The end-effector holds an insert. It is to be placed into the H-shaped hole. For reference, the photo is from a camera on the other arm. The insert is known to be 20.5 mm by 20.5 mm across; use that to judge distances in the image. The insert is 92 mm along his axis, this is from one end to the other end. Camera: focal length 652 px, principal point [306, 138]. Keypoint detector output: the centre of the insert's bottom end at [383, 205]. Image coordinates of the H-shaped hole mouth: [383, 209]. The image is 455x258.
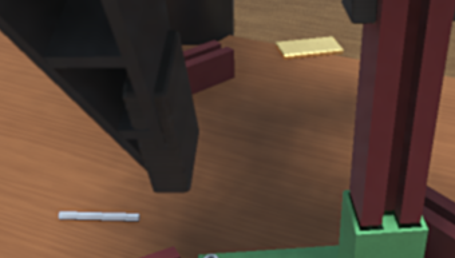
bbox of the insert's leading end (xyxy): [350, 186, 418, 225]
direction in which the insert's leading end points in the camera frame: [-0.03, 0.85, 0.53]
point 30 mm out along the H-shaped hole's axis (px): [392, 136]
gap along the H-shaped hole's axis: 1.9 mm
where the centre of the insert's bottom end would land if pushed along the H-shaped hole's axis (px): [383, 209]
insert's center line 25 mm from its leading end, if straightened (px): [391, 144]
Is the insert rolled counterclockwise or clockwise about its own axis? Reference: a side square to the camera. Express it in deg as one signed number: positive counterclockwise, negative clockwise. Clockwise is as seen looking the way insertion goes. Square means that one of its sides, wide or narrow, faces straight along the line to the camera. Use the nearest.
18
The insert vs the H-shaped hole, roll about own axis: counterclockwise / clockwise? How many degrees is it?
0 degrees
